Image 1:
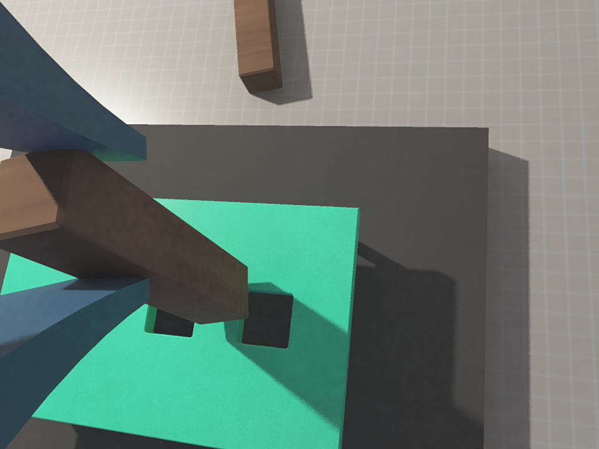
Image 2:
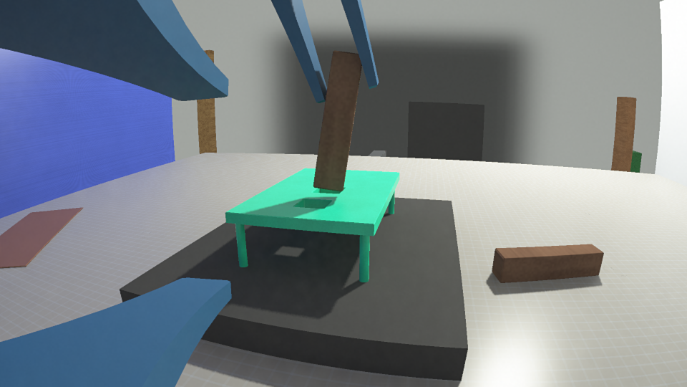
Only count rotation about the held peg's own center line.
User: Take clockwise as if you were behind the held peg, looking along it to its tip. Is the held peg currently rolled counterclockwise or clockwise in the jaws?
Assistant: Counterclockwise

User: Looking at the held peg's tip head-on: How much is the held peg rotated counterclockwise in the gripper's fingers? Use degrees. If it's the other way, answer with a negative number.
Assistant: -11

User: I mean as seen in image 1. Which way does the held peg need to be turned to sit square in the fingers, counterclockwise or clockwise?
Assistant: Clockwise
